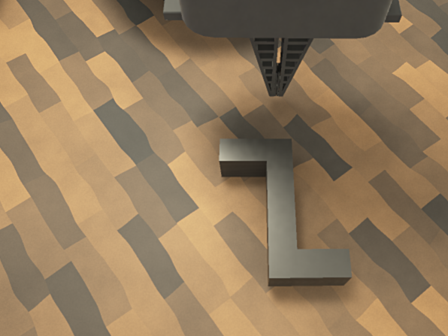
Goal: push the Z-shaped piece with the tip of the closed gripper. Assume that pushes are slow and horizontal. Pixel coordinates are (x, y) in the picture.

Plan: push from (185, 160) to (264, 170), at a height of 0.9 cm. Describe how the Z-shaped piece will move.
It slides, and turns clockwise by about 20° (seen from above).
